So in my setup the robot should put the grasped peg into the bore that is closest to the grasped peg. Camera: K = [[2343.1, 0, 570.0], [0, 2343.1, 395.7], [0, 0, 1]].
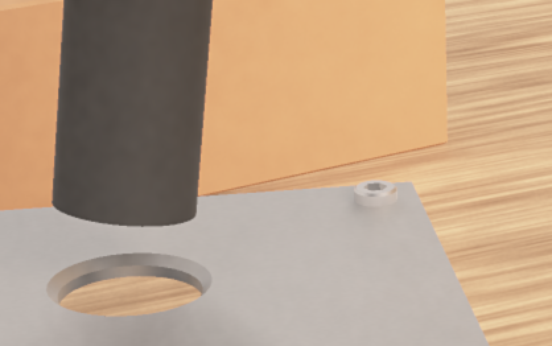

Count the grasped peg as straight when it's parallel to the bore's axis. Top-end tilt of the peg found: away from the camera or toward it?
The top end is tilted 6° away from the camera.

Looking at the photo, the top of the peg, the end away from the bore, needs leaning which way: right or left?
left
